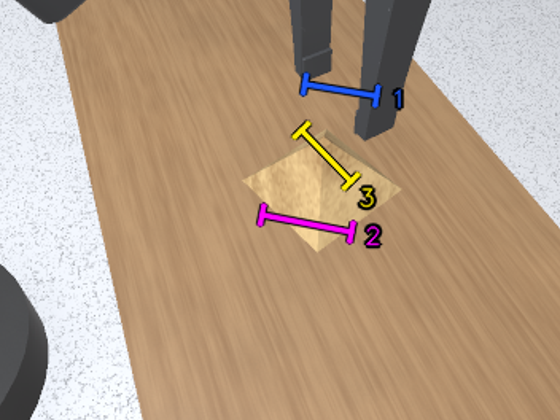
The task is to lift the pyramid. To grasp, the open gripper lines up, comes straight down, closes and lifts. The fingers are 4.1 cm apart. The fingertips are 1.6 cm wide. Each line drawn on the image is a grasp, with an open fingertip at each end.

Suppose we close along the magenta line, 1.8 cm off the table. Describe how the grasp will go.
The fingers miss it, and close on air.
